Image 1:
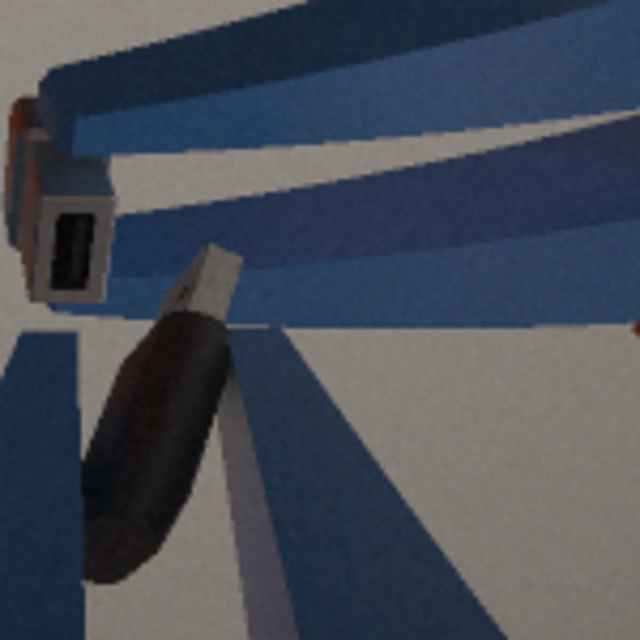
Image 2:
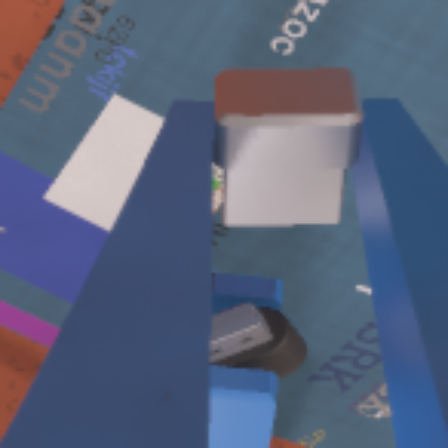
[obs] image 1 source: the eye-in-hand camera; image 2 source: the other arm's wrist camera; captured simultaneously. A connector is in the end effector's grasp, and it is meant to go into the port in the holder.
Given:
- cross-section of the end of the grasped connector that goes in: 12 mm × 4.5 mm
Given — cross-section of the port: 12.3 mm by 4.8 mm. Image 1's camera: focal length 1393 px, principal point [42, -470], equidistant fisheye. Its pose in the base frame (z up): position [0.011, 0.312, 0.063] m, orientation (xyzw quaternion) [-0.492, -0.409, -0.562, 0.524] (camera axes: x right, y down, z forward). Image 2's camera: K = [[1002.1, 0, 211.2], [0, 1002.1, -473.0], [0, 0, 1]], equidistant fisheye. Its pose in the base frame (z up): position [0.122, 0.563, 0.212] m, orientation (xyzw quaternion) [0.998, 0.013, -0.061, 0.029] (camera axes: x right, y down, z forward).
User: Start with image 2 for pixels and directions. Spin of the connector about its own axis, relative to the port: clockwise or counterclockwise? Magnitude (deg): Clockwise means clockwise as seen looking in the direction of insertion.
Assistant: Clockwise, 18°
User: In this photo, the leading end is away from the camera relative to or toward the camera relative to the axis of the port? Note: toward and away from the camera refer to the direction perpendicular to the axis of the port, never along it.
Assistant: Toward
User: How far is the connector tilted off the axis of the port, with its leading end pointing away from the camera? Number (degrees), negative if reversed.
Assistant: -24
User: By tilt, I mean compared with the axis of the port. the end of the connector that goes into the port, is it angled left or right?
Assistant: left
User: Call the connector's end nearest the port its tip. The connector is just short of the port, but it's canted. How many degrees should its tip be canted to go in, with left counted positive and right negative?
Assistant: -12°
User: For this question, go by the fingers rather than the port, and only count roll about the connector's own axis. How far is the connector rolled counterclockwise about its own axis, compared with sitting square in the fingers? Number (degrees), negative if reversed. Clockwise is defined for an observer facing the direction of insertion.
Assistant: -21
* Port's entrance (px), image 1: [72, 253]
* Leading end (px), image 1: [203, 276]
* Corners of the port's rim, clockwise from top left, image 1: [57, 213], [96, 213], [87, 290], [49, 290]
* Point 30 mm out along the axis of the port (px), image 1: [106, 410]
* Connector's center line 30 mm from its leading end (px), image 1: [130, 486]
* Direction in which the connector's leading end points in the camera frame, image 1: [0.31, -0.30, 0.90]
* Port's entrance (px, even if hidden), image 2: [280, 204]
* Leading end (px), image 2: [218, 326]
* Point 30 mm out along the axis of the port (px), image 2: [271, 315]
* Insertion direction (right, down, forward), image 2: [0.01, -0.99, -0.14]
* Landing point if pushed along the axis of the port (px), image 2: [220, 260]
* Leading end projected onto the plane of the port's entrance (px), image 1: [174, 194]
